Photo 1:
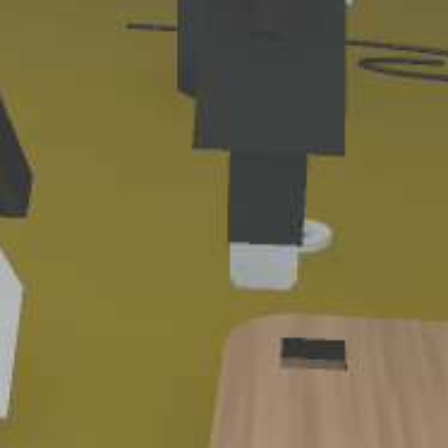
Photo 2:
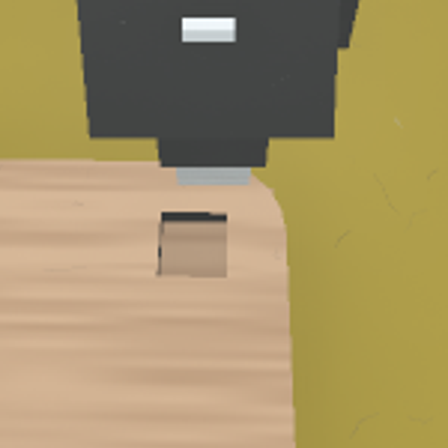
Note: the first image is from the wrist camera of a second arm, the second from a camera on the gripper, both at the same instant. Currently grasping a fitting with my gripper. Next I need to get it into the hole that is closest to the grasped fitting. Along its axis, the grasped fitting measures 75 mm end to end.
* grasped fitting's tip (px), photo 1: [263, 278]
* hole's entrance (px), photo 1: [313, 353]
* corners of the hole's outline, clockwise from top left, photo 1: [281, 337], [344, 340], [347, 370], [280, 367]
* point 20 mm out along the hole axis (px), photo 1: [319, 263]
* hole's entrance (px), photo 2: [192, 243]
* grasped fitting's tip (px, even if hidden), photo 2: [213, 160]
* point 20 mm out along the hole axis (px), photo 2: [189, 200]
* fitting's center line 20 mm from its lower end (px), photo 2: [212, 104]
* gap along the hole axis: 14 mm
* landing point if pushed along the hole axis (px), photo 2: [214, 193]
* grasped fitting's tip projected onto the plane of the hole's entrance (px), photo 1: [260, 341]
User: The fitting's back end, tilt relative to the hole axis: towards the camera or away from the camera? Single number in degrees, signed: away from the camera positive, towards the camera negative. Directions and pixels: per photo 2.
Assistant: 0
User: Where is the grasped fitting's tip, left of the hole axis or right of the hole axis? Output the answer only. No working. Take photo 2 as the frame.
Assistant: right
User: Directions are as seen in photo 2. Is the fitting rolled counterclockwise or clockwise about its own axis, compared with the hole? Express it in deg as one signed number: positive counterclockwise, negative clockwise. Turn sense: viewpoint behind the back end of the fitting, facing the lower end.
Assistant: 1
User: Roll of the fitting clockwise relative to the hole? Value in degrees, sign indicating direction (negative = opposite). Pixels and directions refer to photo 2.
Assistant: -1
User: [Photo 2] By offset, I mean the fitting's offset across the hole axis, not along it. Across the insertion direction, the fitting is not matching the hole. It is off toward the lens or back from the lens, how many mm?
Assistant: Back from the lens, 11 mm.
